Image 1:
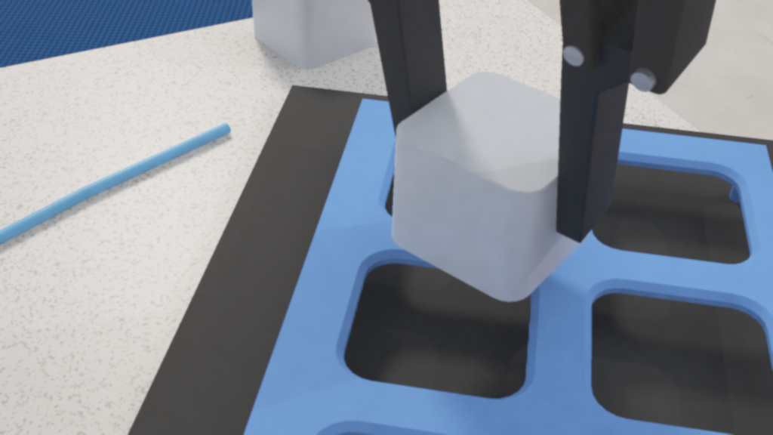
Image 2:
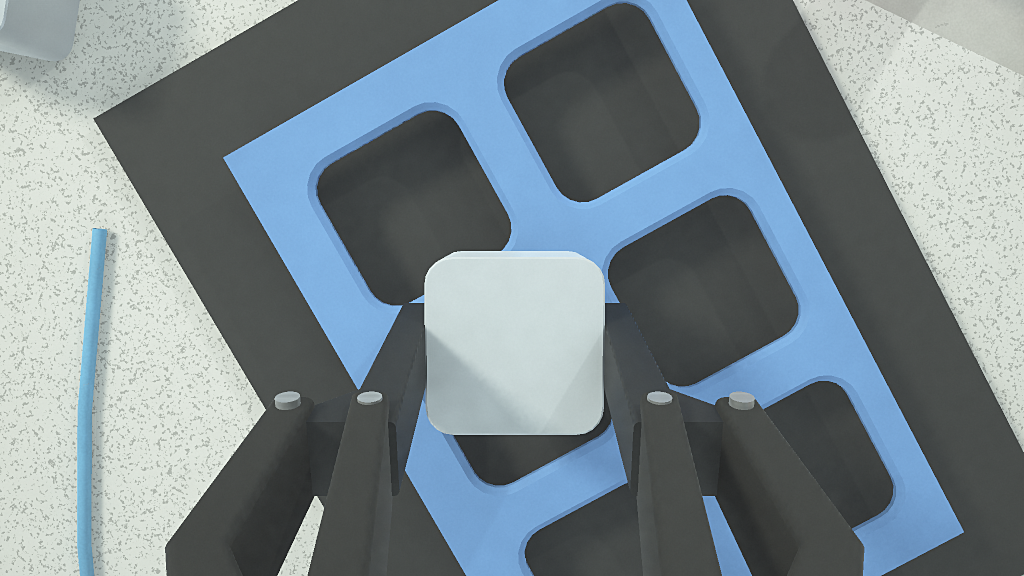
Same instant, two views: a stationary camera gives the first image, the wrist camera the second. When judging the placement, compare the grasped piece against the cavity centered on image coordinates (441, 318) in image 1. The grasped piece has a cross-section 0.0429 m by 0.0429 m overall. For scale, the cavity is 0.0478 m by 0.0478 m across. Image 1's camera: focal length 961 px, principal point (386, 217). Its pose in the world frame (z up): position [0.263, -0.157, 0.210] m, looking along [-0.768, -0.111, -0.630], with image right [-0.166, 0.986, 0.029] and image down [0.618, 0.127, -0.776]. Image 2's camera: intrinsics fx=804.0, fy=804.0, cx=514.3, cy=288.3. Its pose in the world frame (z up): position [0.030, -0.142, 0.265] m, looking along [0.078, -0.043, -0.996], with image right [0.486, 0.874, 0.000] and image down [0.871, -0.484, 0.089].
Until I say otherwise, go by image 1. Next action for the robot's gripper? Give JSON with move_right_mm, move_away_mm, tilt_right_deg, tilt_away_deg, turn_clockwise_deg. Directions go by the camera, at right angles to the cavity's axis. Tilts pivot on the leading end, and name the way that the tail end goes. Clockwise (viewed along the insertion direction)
{"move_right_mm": -10.8, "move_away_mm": -20.3, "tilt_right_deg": 0, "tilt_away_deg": 0, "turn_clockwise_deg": -29}
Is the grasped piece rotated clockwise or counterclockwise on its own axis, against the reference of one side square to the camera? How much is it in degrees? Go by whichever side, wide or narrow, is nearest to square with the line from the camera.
29 degrees clockwise
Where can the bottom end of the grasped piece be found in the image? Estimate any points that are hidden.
(491, 233)
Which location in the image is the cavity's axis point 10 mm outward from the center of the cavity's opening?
(444, 291)
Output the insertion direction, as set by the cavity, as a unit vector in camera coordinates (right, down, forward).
[-0.03, 0.78, 0.63]
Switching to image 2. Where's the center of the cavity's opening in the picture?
(518, 395)
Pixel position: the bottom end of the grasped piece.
(514, 327)
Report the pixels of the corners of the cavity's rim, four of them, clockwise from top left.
(410, 365), (549, 288), (625, 425), (487, 500)
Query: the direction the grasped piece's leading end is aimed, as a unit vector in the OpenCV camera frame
[0.00, -0.09, 1.00]
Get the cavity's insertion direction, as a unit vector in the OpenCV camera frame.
[0.00, -0.09, 1.00]
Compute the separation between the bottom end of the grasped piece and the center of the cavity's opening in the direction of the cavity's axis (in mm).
14.9
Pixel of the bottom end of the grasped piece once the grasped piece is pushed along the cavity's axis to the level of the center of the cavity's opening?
(514, 320)
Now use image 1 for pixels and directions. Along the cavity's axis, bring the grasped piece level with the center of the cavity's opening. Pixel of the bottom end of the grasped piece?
(486, 273)
